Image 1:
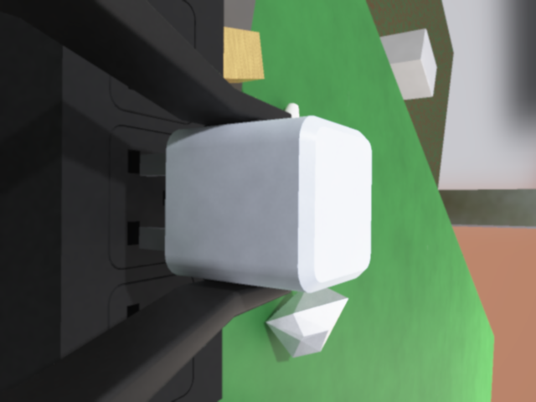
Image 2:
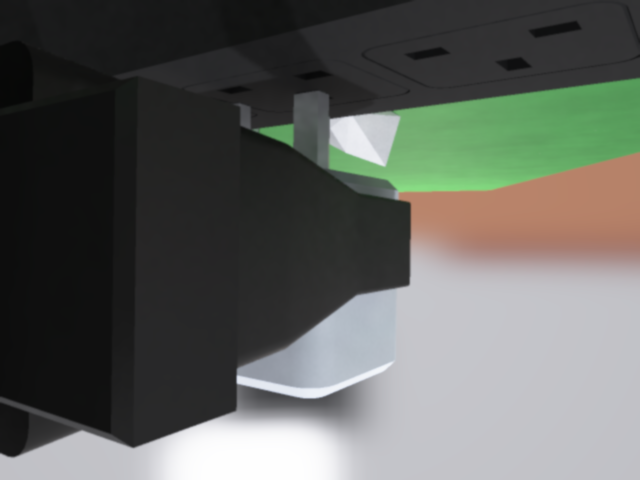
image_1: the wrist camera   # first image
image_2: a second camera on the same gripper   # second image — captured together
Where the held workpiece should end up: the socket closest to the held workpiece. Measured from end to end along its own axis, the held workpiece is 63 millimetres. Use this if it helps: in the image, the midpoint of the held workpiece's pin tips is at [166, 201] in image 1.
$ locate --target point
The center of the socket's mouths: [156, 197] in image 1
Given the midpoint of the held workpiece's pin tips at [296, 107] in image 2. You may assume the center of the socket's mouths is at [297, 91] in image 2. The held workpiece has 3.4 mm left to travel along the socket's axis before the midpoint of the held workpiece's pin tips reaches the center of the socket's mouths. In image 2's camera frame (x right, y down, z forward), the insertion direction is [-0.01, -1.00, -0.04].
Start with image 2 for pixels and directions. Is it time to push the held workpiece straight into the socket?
Not yet. Shift the held workpiece 1.7 mm toward the viewer. Then guide it straight in.
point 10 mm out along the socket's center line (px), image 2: [298, 133]
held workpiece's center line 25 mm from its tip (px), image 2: [295, 212]
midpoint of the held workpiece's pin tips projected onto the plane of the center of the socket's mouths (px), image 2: [296, 92]
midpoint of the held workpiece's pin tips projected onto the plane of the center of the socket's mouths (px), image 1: [158, 201]

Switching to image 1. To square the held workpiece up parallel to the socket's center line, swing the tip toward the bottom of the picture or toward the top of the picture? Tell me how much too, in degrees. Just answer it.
0°

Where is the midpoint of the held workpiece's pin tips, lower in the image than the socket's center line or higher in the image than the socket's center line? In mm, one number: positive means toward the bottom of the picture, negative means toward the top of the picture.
1.3

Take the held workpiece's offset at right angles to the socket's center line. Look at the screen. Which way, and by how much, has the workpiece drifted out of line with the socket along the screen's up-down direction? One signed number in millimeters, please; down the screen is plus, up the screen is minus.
+1.3 mm
